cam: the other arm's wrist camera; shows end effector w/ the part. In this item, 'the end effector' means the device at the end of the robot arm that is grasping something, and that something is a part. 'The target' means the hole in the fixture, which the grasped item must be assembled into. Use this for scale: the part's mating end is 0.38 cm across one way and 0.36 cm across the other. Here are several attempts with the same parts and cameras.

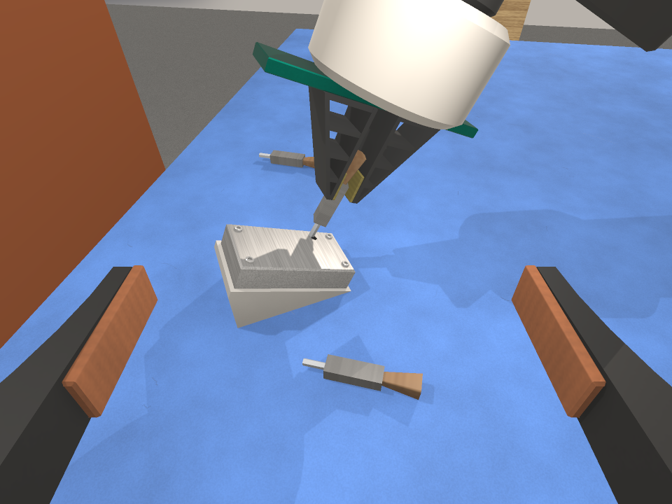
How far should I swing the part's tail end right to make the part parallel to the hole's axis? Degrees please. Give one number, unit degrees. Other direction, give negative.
-5
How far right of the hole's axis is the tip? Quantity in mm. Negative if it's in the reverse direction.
-2.2

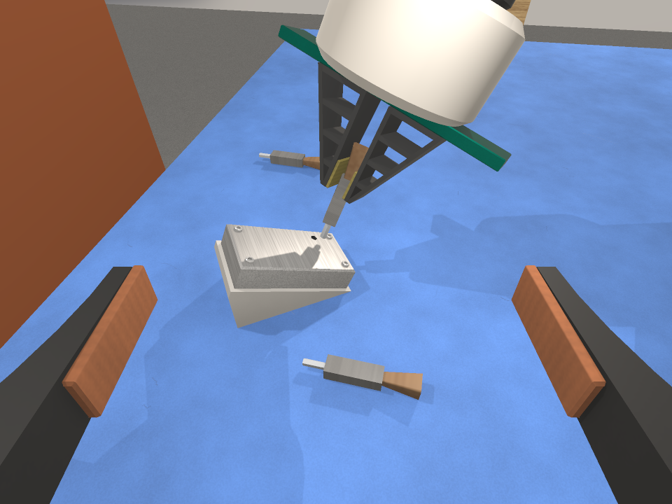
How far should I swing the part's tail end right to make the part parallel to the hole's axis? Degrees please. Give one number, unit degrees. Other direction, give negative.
1
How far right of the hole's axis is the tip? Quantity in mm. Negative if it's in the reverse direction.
4.9

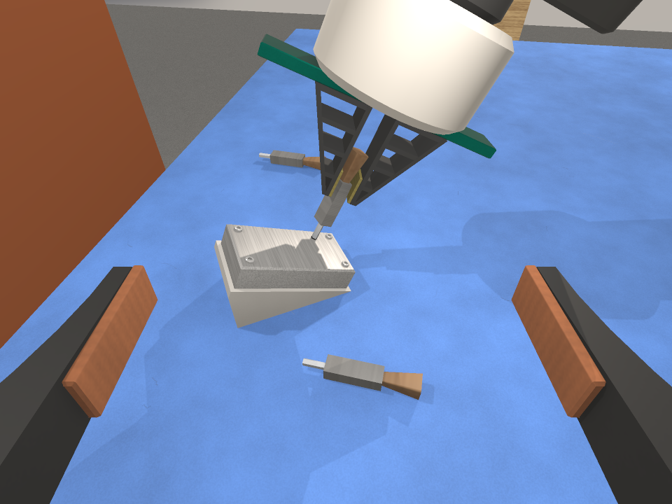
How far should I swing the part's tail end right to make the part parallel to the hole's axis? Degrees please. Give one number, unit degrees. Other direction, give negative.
-3
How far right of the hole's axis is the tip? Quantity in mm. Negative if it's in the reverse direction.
0.2

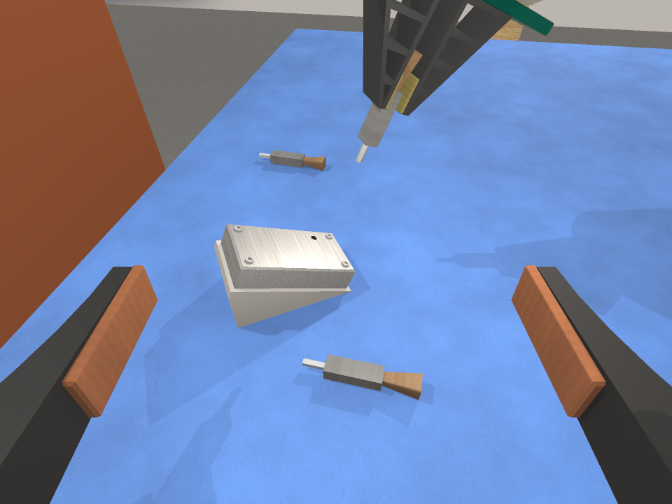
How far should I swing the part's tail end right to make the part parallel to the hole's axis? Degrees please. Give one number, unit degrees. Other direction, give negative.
0
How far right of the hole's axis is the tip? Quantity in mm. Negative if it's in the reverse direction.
5.1

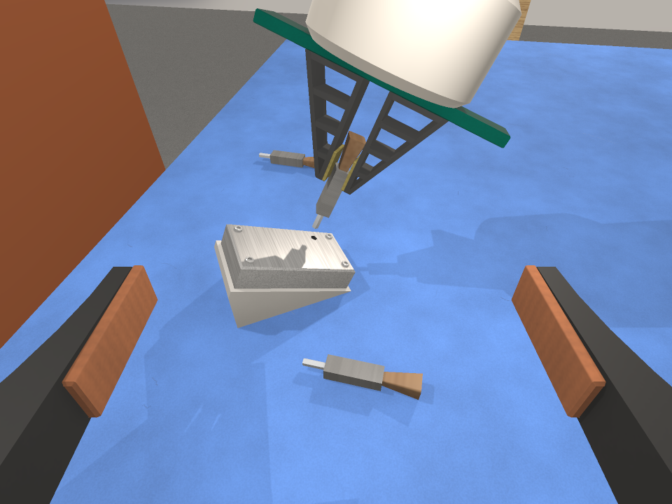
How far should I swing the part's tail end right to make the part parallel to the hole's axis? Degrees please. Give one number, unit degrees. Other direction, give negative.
-1
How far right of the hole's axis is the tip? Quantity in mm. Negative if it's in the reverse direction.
-2.2

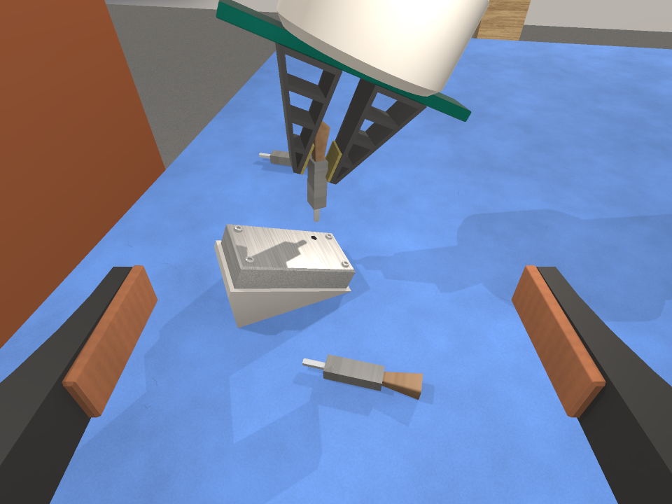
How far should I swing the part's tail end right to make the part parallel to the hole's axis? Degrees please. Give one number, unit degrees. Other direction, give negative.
18
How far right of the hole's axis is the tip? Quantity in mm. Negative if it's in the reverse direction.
-3.0

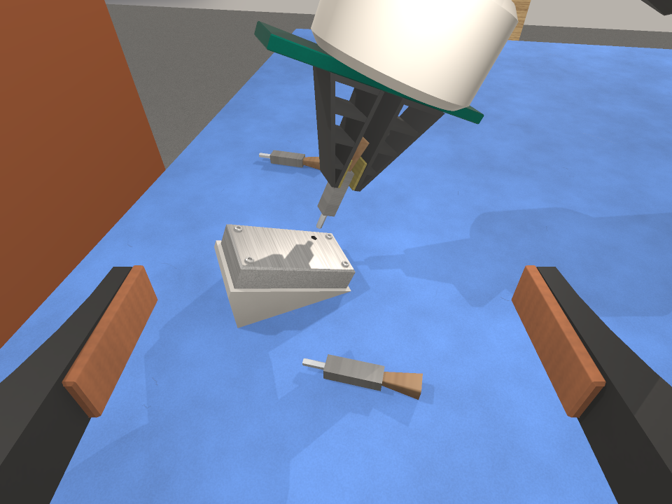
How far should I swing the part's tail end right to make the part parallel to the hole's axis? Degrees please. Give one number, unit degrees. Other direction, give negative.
0
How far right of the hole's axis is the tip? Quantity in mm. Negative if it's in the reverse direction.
0.0

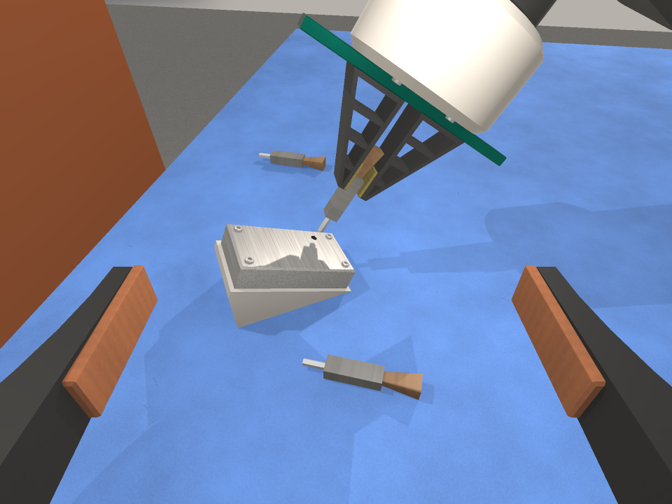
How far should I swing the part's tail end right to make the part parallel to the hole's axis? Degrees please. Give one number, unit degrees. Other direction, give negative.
-9
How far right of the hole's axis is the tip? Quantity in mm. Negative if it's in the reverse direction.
1.6
